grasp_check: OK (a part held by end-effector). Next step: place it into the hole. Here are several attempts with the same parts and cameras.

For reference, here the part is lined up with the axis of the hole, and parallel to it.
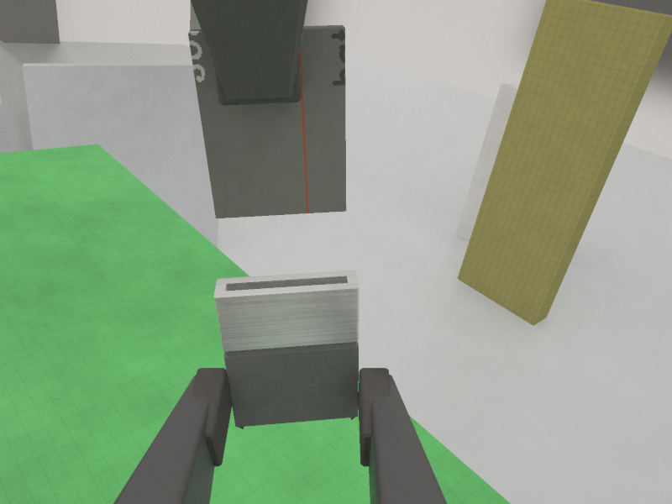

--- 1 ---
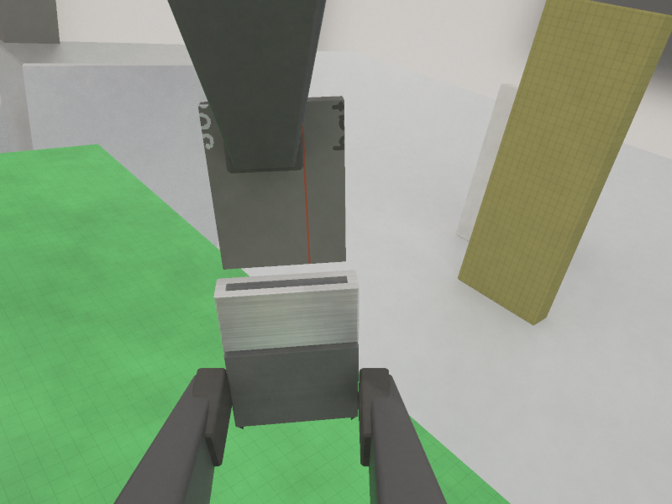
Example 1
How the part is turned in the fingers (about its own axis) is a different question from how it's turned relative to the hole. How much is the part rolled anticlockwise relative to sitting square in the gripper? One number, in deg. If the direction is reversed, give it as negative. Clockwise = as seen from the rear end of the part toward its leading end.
0

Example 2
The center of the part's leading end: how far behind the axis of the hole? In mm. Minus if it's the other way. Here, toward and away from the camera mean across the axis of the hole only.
+0.1

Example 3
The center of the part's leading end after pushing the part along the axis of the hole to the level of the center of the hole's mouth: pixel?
[286, 283]

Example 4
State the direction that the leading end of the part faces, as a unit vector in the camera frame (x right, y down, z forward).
[0.02, 0.86, 0.51]

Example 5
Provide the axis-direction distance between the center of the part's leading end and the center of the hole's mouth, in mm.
4.7 mm

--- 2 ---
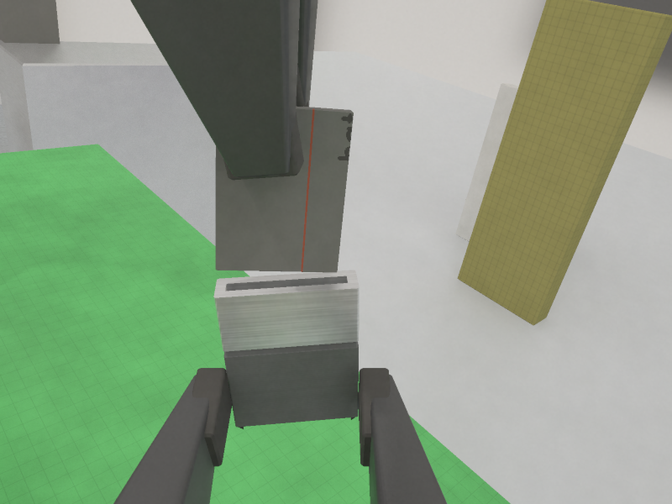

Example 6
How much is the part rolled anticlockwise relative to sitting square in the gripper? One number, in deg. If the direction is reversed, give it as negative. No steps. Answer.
+14

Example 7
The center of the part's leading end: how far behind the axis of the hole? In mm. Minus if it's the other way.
+0.9

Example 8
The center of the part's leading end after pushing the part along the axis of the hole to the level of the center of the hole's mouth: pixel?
[278, 281]

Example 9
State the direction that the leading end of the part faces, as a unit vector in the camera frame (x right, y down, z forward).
[-0.09, 0.91, 0.40]

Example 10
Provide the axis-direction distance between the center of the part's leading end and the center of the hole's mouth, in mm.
2.9 mm

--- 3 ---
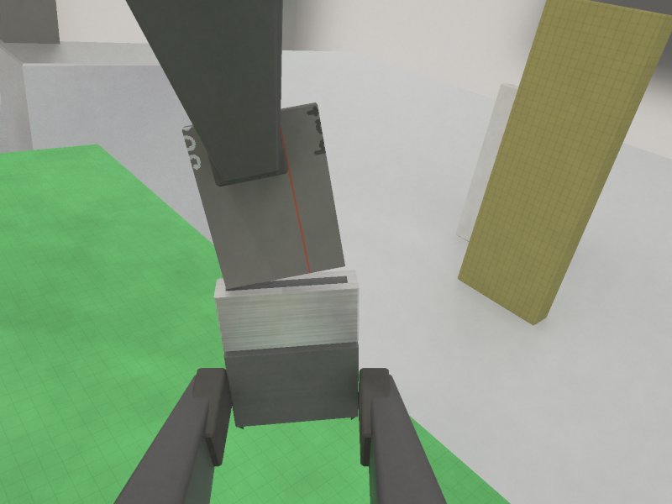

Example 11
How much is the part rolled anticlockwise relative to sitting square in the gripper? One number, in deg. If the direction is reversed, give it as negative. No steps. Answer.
-3

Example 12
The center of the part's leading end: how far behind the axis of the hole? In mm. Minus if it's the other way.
0.0

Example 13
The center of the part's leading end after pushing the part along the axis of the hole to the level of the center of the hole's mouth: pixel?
[286, 283]

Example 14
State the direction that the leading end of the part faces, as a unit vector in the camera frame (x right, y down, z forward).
[0.16, 0.90, 0.40]

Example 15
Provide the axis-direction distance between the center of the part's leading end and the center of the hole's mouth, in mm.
1.8 mm

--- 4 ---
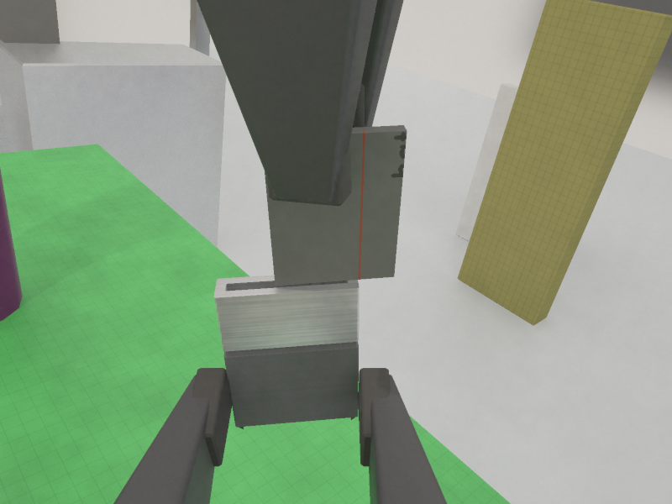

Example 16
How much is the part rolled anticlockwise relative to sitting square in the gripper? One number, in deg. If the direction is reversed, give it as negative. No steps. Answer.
+23

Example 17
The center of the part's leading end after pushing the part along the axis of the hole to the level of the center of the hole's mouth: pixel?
[334, 281]

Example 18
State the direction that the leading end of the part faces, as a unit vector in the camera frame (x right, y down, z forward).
[0.00, 0.79, 0.61]

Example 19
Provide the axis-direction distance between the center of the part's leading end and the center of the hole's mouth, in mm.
0.6 mm

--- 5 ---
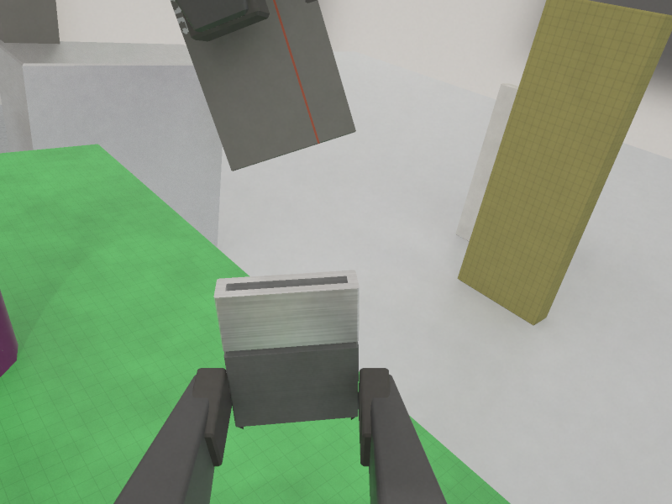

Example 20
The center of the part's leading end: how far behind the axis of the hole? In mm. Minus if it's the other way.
+5.1

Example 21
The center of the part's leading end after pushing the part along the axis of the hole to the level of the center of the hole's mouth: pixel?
[301, 268]

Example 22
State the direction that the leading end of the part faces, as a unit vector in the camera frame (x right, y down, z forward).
[0.30, 0.92, 0.25]

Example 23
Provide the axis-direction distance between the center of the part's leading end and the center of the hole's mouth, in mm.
25.9 mm

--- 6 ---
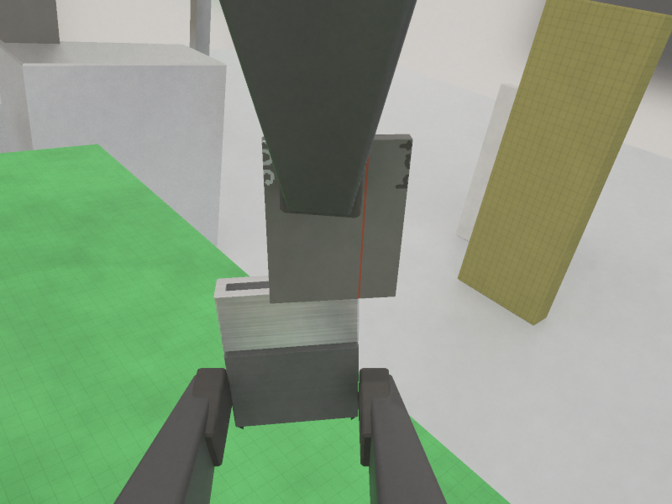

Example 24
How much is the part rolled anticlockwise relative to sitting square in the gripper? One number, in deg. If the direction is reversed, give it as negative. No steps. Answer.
+13

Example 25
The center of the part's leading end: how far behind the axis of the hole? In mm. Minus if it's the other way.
-6.6

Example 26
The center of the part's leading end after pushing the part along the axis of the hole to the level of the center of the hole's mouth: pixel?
[333, 300]

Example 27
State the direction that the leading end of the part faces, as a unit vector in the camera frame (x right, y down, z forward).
[-0.03, 0.84, 0.54]

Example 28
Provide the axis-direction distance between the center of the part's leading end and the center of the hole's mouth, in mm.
0.6 mm
